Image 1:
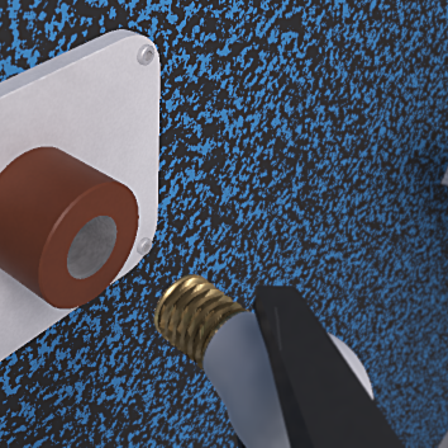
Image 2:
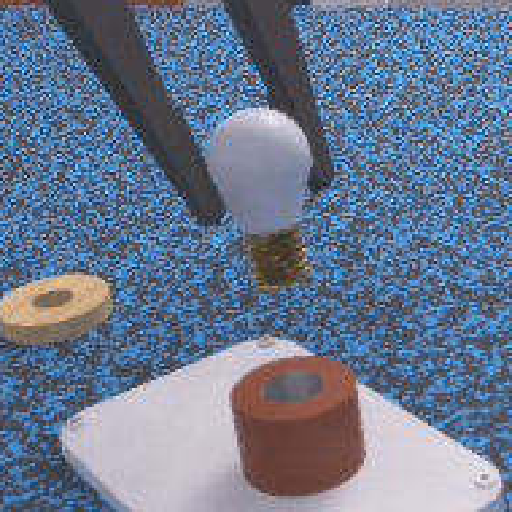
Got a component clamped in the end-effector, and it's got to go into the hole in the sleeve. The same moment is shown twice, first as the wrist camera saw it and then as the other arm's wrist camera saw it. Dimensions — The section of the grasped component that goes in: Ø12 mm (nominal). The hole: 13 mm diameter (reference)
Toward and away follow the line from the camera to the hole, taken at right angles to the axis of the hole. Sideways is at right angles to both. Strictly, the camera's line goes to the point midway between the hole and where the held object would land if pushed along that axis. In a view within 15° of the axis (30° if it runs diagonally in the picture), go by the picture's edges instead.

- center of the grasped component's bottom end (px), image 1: [178, 303]
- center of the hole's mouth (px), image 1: [92, 247]
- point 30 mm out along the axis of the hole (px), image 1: [222, 330]
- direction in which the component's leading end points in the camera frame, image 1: [-0.57, -0.40, 0.72]
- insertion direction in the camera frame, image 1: [-0.67, -0.37, 0.64]
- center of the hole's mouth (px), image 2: [292, 386]
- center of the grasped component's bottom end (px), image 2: [282, 280]
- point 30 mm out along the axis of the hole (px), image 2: [272, 253]
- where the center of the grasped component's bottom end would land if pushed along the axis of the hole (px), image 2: [296, 378]
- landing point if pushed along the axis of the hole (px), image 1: [83, 242]

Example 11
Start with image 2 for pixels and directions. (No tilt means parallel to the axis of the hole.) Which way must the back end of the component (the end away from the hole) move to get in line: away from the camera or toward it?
Toward it

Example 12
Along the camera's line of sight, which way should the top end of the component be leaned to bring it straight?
Toward the camera

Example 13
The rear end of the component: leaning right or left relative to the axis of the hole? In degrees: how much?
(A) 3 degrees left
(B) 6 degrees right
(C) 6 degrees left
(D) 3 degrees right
A

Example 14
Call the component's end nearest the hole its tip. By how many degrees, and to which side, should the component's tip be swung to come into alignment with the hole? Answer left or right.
3 degrees, left

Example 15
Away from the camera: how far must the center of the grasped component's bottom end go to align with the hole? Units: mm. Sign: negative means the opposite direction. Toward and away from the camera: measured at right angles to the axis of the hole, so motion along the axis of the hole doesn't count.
-3

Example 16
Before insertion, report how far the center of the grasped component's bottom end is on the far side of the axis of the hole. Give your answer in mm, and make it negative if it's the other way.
3

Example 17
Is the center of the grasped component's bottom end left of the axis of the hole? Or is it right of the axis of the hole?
right
